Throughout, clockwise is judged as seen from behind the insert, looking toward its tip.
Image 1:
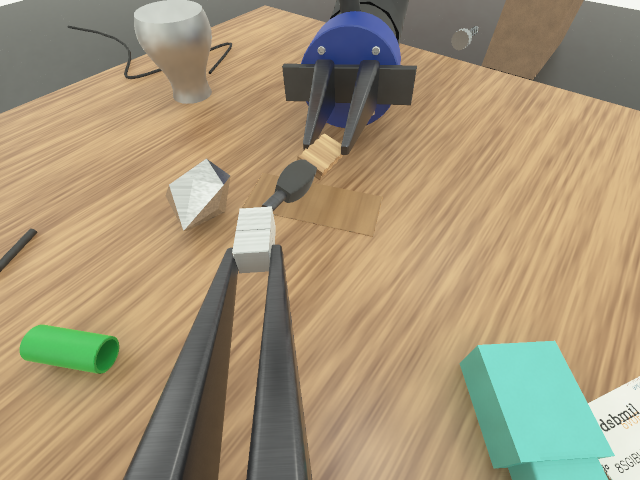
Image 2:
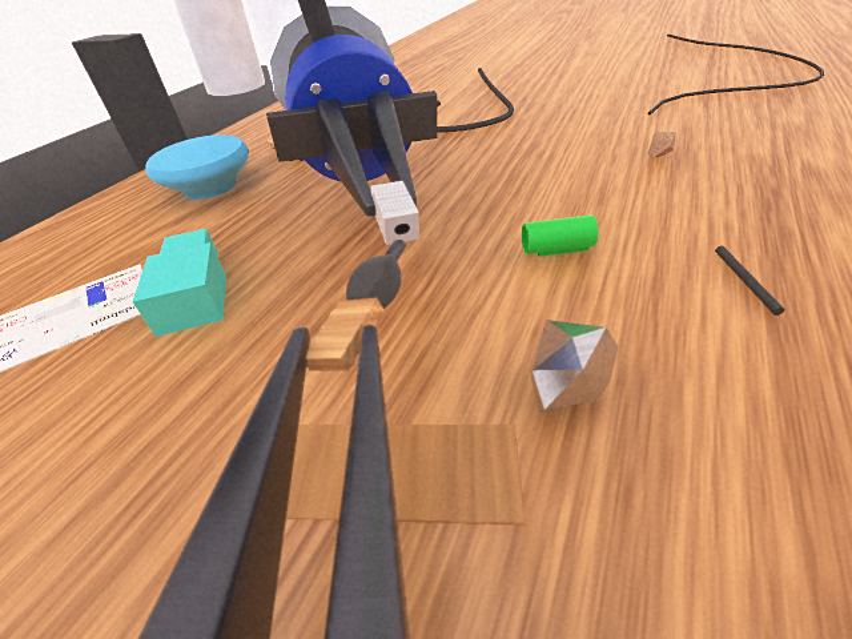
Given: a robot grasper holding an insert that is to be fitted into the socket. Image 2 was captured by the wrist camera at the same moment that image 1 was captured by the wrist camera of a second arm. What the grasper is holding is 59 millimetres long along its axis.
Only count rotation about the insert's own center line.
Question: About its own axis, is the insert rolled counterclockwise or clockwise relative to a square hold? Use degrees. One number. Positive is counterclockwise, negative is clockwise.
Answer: 21
